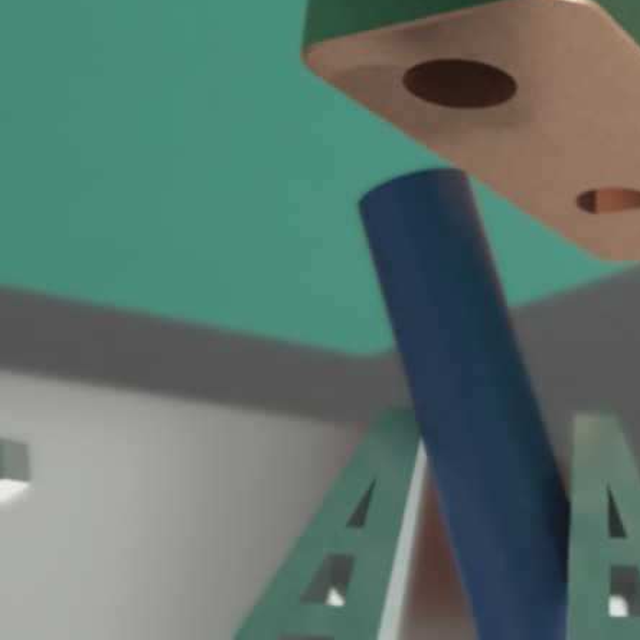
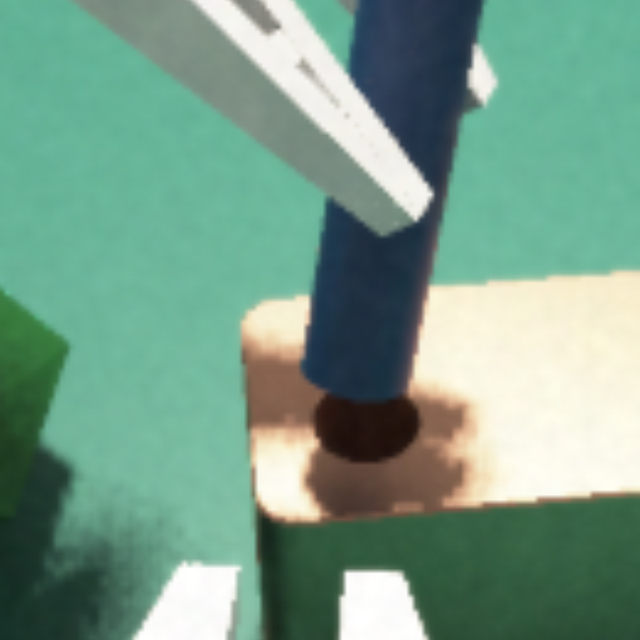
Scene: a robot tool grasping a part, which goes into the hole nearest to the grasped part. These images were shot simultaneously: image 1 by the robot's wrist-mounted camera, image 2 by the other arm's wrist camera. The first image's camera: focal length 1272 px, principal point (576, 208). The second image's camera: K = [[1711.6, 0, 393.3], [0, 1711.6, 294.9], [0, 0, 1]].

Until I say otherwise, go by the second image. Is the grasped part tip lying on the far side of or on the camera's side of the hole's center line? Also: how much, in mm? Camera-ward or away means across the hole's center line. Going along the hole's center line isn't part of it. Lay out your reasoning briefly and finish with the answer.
The second image: tip at (356, 372), hole at (366, 421)
The first image: tip at (413, 192), hole at (459, 84)
Let g be the gap along the axis, d the offset away from the second image's camera, and s the offset to the right in the second image
s ≈ -0.9 mm
In the second image it looks 4.7 mm out along the axis: 0.66 g + 0.75 d = 4.7
In the first image it looks 10.3 mm out along the axis: 0.9 g - 0.2 d + 0.38 s = 10.3
Solving: g = 11.1 mm, d = -3.5 mm
Answer: camera's side, 3.5 mm
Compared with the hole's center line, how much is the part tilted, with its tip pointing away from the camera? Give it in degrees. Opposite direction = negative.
-18
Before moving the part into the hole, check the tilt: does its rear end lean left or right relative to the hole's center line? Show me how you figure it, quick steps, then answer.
Tip at (356, 372)
30 mm back along its center line: (407, 74)
If it were straight, that would be at (354, 123)
The difference has a component of 54.6 px right
At about 11.79 px/mm, that's 54.6 / 11.79 = 4.6 mm
Its rear end leans asin(4.6 / 30) = 9° that way, so its tip points left
Answer: right
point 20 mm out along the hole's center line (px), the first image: (444, 285)
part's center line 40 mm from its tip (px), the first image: (540, 624)
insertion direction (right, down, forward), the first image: [0.04, -0.94, 0.34]
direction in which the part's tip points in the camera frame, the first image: [-0.30, -0.91, 0.30]
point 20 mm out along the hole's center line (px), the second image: (365, 278)
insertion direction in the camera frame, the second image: [-0.01, 0.71, 0.70]
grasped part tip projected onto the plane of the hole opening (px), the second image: (356, 447)
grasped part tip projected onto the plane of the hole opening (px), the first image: (422, 85)
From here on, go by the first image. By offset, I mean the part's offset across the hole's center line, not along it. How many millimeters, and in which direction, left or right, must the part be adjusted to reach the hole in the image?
3.5 mm, right
